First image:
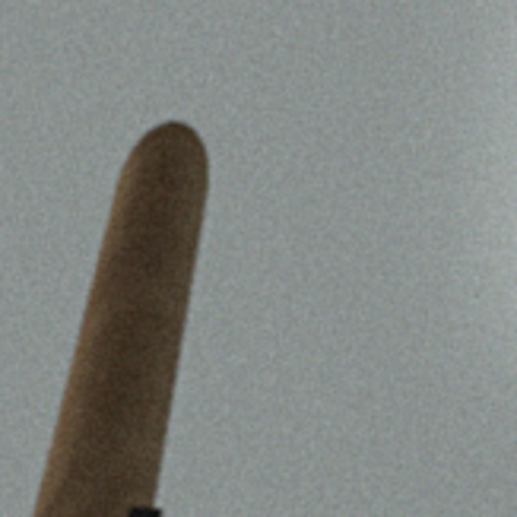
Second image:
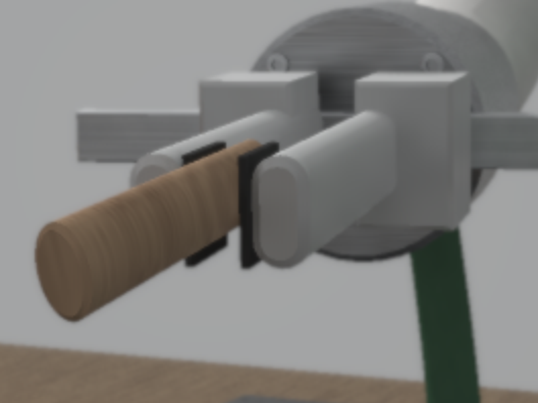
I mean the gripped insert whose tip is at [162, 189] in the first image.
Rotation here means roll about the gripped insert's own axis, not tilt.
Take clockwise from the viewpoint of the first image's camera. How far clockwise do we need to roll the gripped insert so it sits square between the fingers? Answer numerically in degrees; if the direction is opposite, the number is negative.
-13
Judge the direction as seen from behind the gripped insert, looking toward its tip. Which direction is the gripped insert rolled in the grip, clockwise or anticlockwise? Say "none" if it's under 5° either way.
clockwise
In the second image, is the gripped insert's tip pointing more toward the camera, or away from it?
toward
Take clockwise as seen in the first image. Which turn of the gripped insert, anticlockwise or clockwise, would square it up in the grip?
anticlockwise
